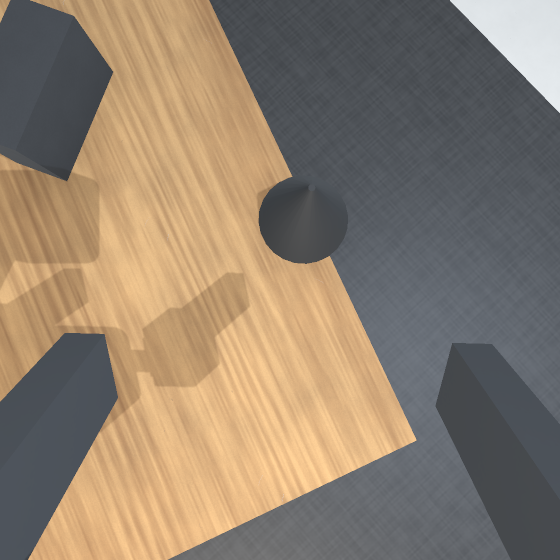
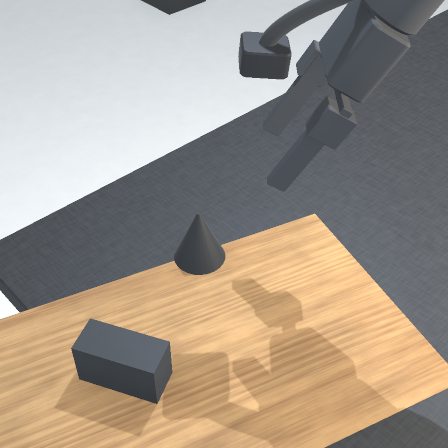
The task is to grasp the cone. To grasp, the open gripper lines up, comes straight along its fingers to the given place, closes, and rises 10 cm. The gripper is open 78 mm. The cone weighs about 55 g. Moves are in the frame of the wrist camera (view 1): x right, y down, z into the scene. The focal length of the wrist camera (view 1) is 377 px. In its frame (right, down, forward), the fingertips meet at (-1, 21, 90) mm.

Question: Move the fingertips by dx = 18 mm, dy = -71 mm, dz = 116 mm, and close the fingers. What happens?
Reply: It's held firmly, and lifts cleanly.
